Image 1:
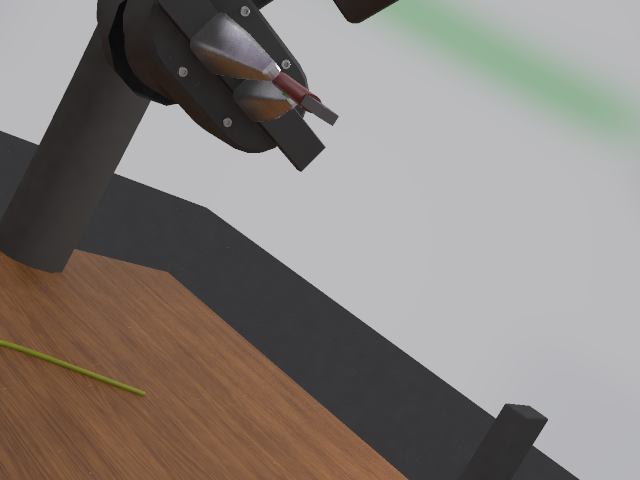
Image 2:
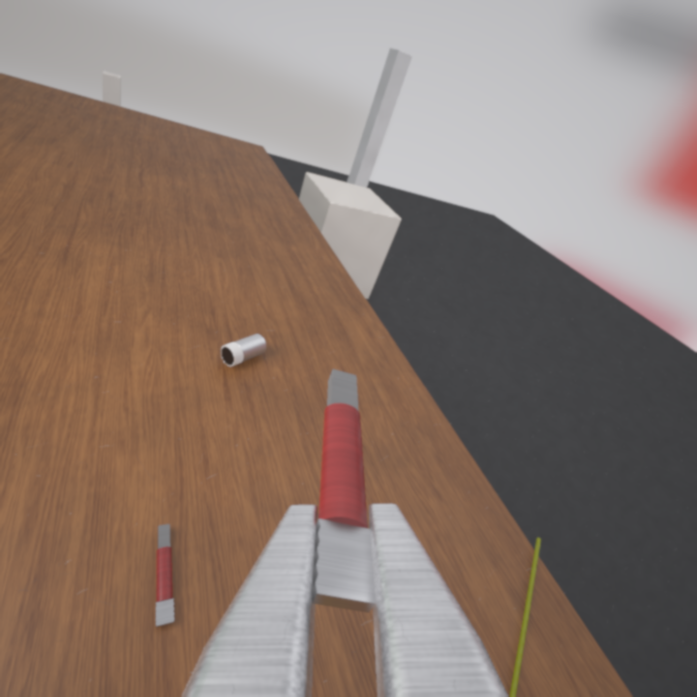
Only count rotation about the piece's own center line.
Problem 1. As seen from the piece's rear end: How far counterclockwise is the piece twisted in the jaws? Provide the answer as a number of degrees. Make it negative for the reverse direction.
-19
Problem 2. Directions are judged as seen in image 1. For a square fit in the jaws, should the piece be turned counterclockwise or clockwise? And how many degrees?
clockwise, 19°
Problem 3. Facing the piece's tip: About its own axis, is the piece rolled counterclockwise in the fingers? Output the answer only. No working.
yes
